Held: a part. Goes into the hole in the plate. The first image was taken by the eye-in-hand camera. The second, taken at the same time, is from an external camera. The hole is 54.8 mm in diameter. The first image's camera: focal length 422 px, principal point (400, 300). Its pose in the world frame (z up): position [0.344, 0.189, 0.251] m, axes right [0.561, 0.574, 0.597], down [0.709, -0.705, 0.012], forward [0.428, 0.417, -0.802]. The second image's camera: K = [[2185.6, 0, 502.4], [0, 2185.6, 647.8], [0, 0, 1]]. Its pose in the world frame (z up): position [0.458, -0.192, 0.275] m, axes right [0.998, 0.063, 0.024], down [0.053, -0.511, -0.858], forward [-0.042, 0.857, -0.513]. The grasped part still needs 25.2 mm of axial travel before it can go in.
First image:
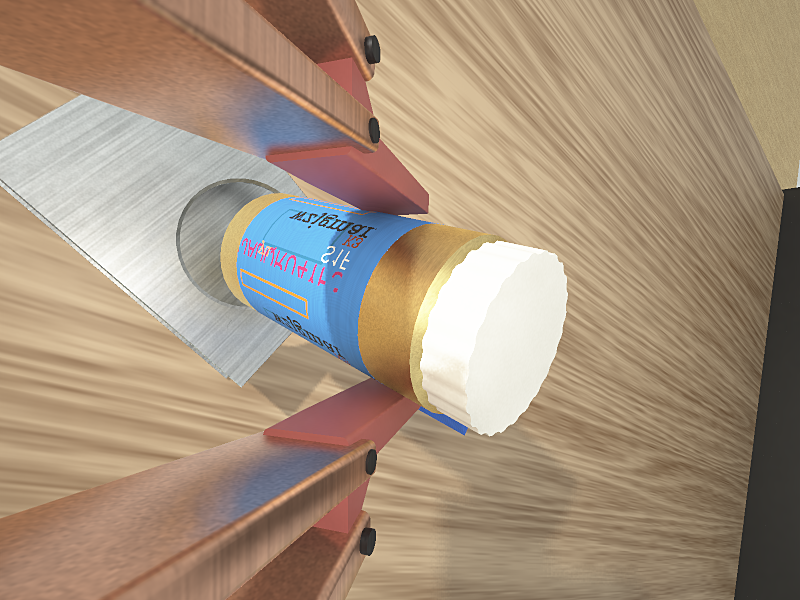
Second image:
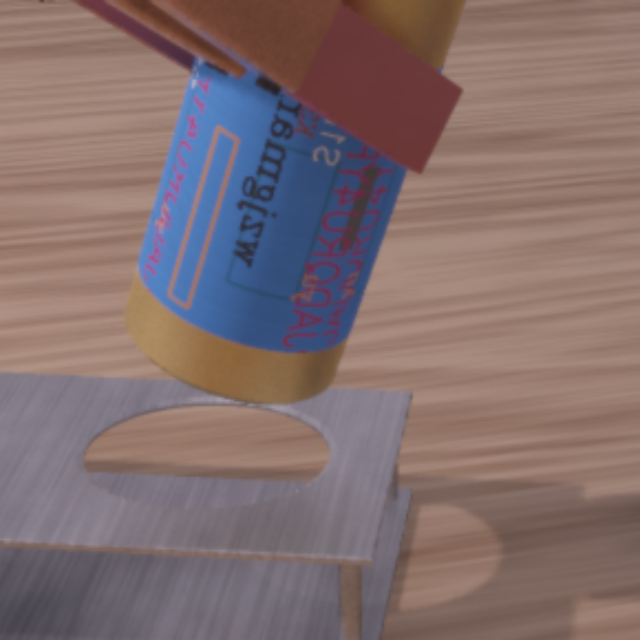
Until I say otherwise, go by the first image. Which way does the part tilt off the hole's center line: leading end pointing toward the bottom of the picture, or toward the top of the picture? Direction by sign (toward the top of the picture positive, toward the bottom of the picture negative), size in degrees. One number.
18

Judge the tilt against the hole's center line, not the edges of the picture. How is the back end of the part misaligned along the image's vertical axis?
Tilted down

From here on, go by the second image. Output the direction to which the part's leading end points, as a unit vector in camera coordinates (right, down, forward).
[-0.33, 0.77, 0.54]

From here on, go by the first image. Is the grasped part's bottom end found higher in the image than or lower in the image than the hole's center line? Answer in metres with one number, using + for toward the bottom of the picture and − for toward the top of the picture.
0.0062

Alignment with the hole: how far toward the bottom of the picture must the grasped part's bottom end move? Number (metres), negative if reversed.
-0.0062

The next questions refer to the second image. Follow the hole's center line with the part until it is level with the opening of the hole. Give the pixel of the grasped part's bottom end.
(233, 454)

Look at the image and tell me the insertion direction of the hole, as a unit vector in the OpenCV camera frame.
[-0.02, 0.86, 0.51]

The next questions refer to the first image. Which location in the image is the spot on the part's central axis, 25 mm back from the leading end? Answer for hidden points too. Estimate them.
(313, 267)

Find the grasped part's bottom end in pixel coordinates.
(277, 253)

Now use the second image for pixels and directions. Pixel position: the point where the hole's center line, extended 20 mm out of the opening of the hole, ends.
(202, 367)

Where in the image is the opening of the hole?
(207, 449)

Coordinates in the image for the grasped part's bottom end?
(228, 349)

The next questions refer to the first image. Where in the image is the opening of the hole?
(249, 244)

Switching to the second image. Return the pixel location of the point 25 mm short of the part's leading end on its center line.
(260, 248)

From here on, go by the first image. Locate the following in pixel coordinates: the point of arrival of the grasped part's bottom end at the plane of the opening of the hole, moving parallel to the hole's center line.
(256, 257)

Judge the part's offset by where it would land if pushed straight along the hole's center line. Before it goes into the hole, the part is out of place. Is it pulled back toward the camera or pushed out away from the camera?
Pushed out

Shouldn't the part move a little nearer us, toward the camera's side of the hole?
Yes

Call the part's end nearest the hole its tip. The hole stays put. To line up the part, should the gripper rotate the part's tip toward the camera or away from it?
Rotate the tip 6° away from the camera.

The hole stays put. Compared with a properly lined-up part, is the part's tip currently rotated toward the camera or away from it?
The tip is rotated 6° toward the camera.

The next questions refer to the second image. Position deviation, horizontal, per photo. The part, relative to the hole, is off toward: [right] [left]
Right

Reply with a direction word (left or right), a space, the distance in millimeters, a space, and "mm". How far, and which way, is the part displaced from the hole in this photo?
right 5.7 mm
